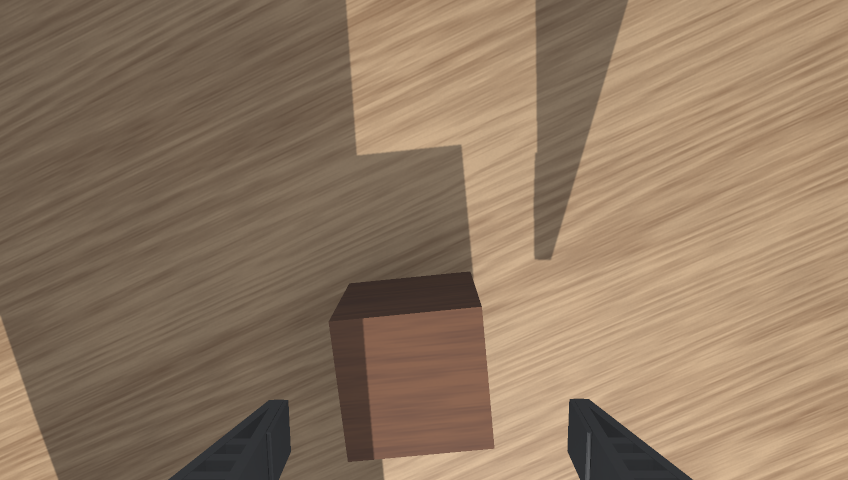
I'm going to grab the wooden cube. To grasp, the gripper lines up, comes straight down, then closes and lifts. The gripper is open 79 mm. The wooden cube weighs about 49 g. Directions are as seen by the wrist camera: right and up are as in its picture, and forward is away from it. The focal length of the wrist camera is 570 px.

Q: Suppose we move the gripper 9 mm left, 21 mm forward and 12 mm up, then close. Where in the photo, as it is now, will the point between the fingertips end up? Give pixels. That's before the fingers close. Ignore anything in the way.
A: [398, 367]

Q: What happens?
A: It's held firmly, and lifts cleanly.

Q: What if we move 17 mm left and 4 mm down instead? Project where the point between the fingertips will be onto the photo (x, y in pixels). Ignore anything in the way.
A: [369, 439]

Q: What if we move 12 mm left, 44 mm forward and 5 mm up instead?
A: [393, 373]

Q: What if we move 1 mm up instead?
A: [428, 420]

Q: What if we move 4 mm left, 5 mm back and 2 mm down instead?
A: [414, 437]

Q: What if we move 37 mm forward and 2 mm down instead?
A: [427, 397]

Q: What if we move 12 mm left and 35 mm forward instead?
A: [393, 392]
